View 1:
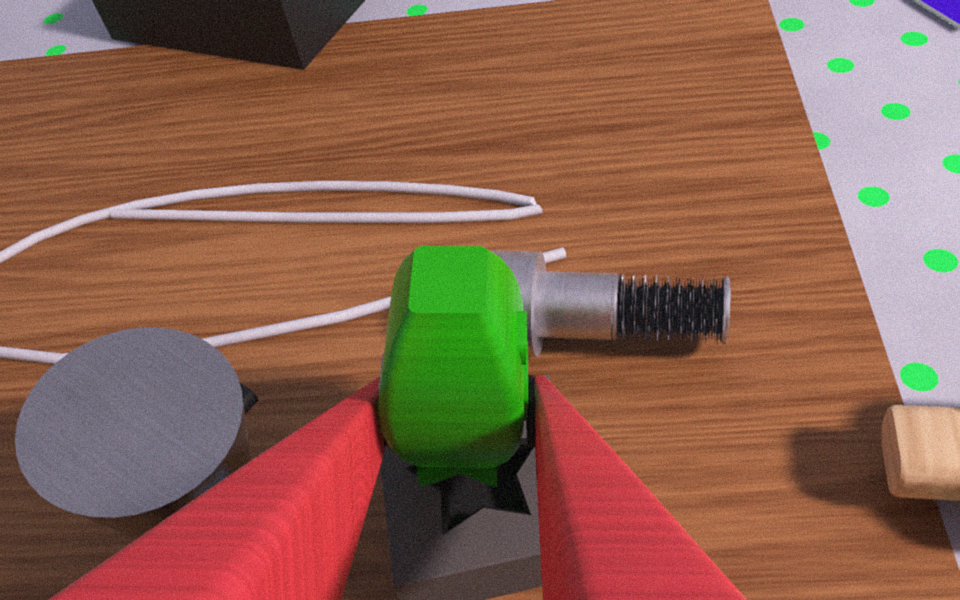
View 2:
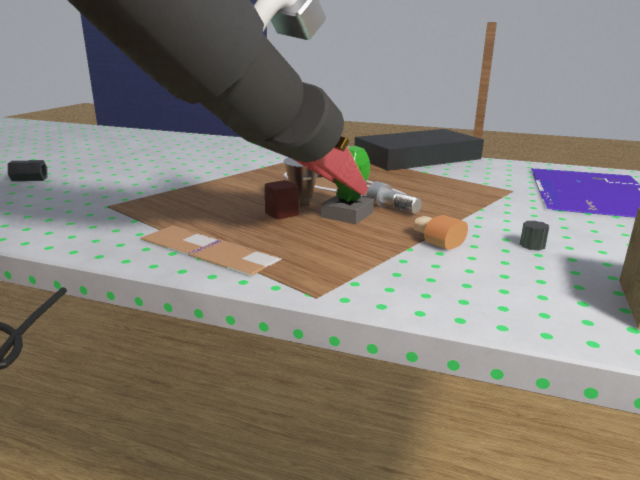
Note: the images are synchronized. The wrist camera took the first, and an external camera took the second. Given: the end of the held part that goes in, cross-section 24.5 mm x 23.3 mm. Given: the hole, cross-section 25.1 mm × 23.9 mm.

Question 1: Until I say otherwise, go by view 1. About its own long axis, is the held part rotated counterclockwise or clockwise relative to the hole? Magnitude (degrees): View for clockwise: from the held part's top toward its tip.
Clockwise, 11°
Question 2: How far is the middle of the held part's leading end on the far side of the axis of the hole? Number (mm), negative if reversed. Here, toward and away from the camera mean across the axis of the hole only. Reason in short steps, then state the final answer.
View 1: tip at (460, 451), hole at (476, 472)
View 2: tip at (347, 198), hole at (347, 201)
Let g be the gap along the axis, d the offset away from view 1's camera, and s the offset to the right in view 1
s ≈ -1.9 mm
In view 1 it looks 4.8 mm out along the axis: 0.52 g + 0.85 d + 0.01 s = 4.8
In view 2 it looks 2.8 mm out along the axis: 0.95 g + 0.29 d - 0.11 s = 2.8
Solving: g = 1.2 mm, d = 4.9 mm
Answer: 4.9
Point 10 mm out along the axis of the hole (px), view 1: (469, 445)
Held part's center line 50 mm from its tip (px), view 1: (449, 285)
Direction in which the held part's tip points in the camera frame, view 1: [0.01, 0.67, 0.74]
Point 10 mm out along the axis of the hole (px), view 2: (348, 191)
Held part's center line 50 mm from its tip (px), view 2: (354, 150)
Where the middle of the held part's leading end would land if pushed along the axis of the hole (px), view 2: (347, 199)
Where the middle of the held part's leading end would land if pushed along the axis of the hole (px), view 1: (461, 455)
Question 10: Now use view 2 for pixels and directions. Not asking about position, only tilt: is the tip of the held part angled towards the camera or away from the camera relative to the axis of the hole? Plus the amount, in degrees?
Away, 3°
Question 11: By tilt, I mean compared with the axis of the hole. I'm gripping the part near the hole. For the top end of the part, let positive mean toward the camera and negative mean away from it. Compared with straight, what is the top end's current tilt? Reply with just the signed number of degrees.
3
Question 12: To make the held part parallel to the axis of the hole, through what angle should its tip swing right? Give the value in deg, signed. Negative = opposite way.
6
